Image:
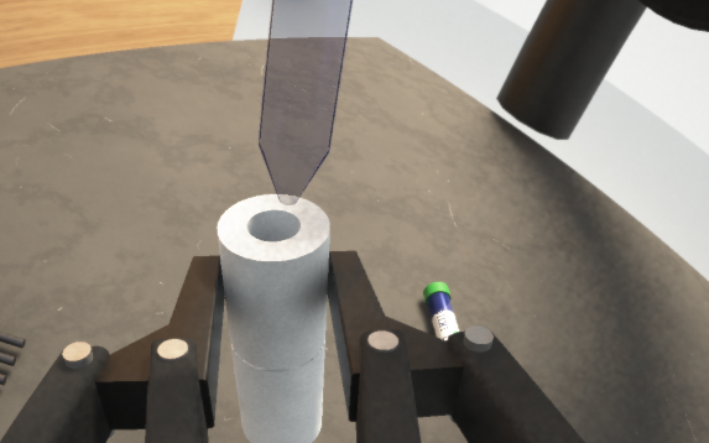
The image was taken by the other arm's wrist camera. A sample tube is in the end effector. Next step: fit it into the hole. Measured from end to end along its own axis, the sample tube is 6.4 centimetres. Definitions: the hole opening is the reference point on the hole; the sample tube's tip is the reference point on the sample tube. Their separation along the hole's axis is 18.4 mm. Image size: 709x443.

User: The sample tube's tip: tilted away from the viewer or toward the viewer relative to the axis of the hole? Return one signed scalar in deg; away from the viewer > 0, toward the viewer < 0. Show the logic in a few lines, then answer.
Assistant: Tip at [287, 201]
20 mm back along its center line: [304, 65]
If it were straight, that would be at [286, 68]
The difference has a component of 4.2 px away from the viewer
At about 2.8 px/mm, that's 4.2 / 2.8 = 1.5 mm
Its back end leans asin(1.5 / 20) = 4° that way, so its tip points toward the viewer
=> -4

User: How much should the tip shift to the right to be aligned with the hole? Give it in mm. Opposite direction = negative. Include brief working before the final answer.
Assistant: Tip at [287, 201], hole at [273, 225]
Gap along the axis ≈ 18.4 mm
Pushed straight in, it lands at [289, 296]
Its miss has a component of 13.5 px to the right
Scale that way ≈ 5.75 px/mm
Offset = 13.5 / 5.75 = 2.3 mm
=> -2.3

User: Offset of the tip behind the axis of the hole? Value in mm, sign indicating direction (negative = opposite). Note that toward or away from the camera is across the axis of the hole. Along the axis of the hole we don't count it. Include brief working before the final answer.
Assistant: Tip at [287, 201], hole at [273, 225]
Gap along the axis ≈ 18.4 mm
Pushed straight in, it lands at [289, 296]
Its miss has a component of 71.4 px toward the viewer
Scale that way ≈ 3.66 px/mm
Offset = 71.4 / 3.66 = 19.5 mm
=> -19.5
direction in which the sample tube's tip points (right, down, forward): [-0.13, 0.78, 0.62]
